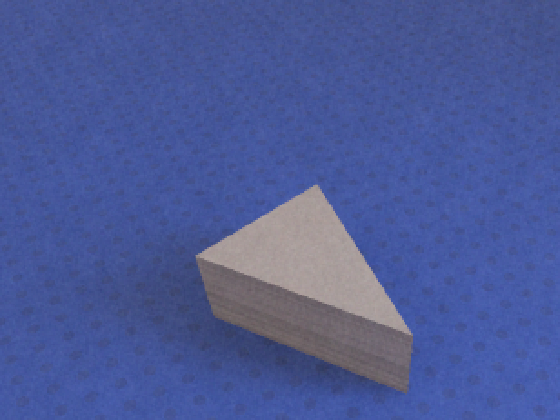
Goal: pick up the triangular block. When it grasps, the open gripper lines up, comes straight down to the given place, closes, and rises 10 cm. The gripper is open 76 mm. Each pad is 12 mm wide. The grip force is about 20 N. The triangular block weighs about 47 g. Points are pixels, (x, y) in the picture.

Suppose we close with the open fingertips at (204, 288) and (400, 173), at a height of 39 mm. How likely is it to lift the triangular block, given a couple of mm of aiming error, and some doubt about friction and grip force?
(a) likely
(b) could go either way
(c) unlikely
c
